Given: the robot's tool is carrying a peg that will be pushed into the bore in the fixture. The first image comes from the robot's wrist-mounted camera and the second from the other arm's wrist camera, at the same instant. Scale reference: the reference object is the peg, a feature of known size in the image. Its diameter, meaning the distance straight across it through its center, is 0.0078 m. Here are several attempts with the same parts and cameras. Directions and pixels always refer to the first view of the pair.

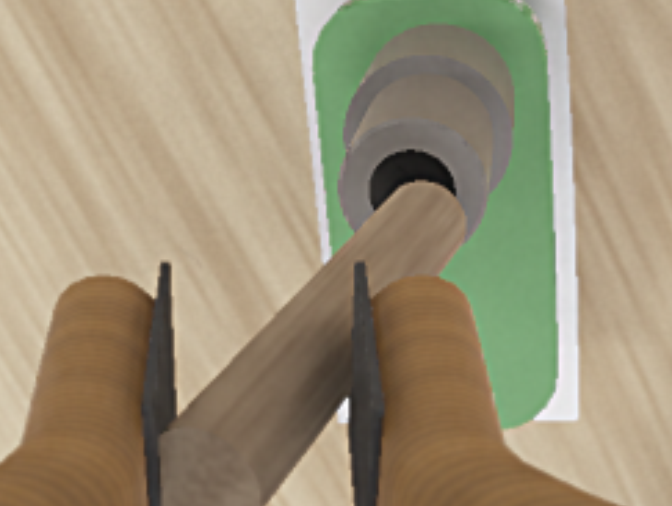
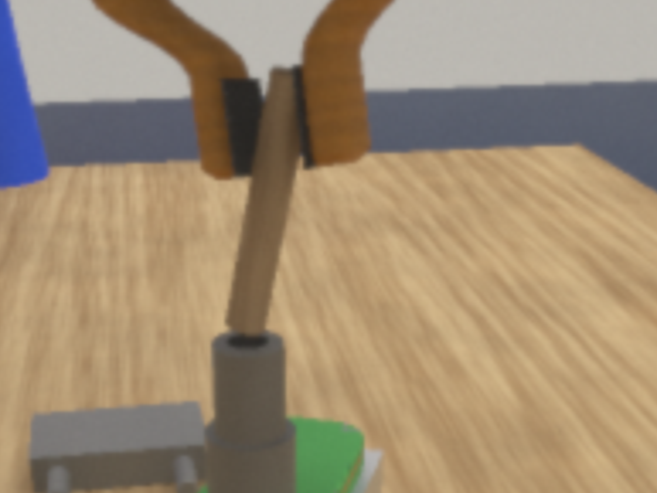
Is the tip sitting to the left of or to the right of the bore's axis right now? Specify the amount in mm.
right, 1.8 mm

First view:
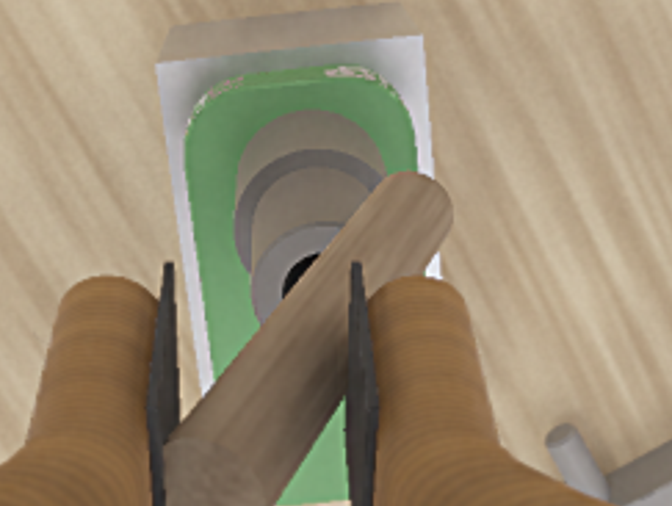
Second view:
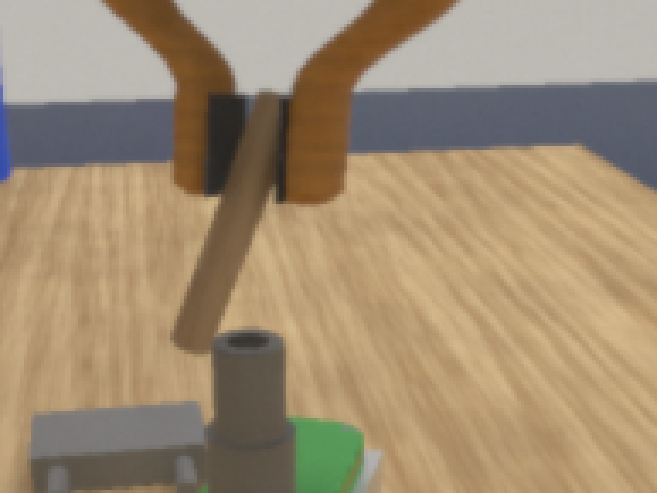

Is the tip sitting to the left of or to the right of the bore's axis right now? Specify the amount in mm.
right, 9.5 mm
